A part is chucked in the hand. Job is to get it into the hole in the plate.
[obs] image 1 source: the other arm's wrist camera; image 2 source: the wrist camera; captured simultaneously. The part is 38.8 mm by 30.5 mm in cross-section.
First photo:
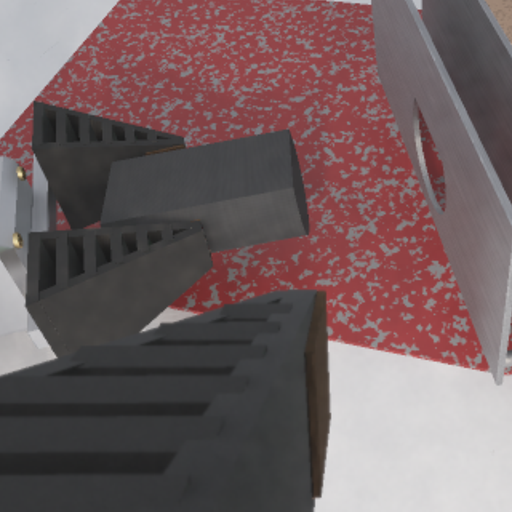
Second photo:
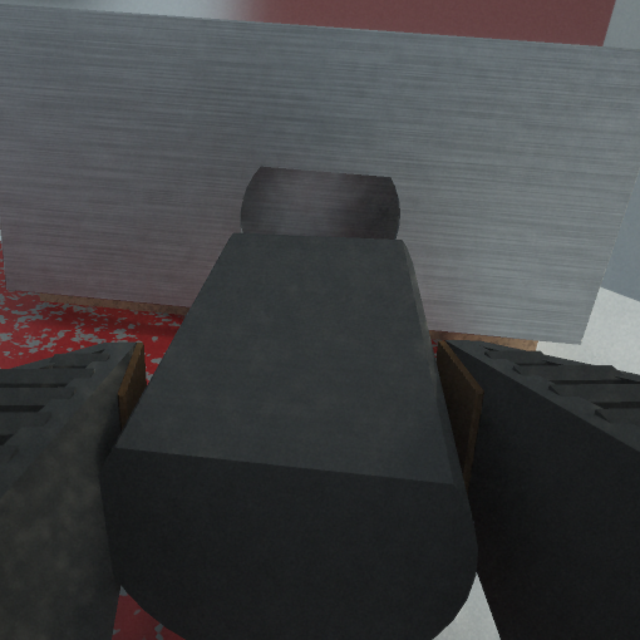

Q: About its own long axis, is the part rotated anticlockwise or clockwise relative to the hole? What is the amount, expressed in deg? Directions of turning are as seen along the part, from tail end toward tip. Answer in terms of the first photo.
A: 4 degrees anticlockwise

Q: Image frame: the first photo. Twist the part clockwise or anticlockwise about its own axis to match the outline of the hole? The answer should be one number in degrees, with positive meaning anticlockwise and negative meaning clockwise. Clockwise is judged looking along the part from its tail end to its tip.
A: -4

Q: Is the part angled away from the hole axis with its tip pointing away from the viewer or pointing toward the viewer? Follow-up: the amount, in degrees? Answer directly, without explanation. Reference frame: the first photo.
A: 6 degrees toward

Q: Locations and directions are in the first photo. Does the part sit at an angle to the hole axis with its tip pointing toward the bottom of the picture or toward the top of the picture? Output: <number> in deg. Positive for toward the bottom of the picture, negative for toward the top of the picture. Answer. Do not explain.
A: 1

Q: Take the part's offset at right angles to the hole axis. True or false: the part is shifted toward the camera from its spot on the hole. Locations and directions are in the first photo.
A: False

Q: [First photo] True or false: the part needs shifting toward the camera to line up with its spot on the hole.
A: True

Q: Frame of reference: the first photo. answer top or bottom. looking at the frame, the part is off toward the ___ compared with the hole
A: top

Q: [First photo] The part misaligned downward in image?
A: No
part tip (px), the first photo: (297, 180)
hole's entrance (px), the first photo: (428, 156)
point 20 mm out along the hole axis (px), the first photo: (373, 167)
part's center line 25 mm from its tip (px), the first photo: (227, 194)
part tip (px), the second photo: (313, 289)
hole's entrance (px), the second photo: (319, 220)
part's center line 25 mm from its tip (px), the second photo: (303, 353)
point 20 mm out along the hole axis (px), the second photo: (322, 242)
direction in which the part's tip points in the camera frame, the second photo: [0.17, -0.43, 0.89]
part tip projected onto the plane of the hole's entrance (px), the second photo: (307, 224)
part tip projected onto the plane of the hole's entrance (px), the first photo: (426, 153)
